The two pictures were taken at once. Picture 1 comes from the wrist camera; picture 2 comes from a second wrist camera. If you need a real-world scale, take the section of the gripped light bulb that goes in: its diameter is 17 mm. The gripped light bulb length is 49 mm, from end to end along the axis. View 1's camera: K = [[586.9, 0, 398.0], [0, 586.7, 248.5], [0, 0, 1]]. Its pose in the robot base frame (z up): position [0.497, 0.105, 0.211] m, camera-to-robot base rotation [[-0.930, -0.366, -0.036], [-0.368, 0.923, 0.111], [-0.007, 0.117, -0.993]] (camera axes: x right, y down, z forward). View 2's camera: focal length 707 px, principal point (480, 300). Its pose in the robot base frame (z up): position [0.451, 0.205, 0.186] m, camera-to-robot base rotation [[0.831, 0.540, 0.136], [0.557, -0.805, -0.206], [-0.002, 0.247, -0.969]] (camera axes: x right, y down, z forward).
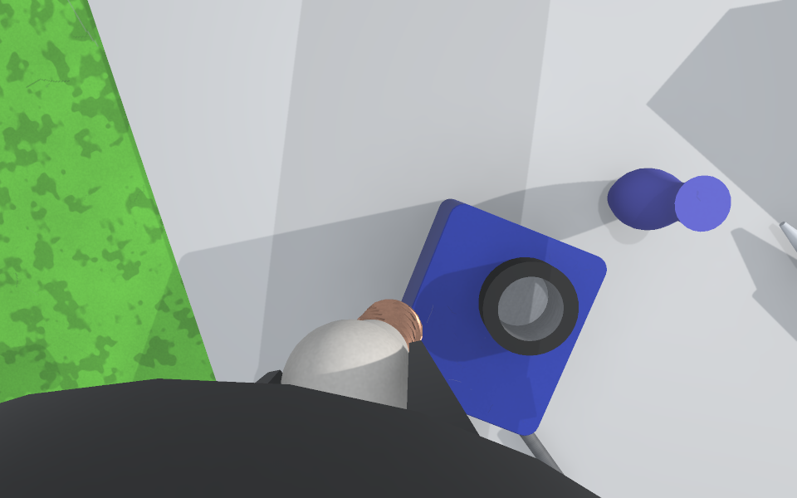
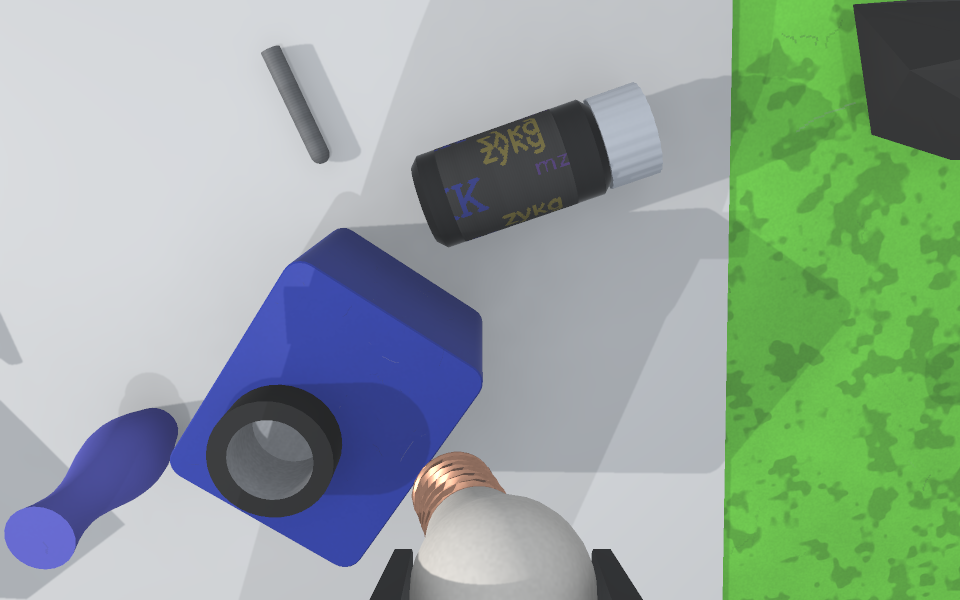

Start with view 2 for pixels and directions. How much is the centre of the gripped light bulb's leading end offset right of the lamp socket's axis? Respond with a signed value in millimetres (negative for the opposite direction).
37
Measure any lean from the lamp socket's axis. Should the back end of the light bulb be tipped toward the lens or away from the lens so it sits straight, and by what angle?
Away from the lens, 8°
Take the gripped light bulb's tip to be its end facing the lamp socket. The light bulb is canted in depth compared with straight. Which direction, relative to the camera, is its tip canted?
Away from the camera
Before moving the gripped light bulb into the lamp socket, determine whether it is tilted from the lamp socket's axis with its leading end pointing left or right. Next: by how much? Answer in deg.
left, 13 degrees
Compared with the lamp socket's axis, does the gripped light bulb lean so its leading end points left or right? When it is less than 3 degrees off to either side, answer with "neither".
left
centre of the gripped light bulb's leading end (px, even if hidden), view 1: (392, 328)
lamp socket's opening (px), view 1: (530, 309)
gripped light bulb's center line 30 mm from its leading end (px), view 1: (357, 377)
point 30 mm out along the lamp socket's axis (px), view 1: (560, 338)
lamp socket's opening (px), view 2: (269, 460)
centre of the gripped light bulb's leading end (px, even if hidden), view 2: (453, 489)
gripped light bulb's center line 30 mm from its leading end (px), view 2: (493, 572)
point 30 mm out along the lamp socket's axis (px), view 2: (216, 546)
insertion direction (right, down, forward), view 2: [0.00, -0.25, 0.97]
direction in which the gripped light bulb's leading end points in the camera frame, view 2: [-0.25, -0.18, 0.95]
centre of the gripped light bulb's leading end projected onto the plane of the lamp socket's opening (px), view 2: (453, 478)
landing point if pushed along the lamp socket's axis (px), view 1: (392, 323)
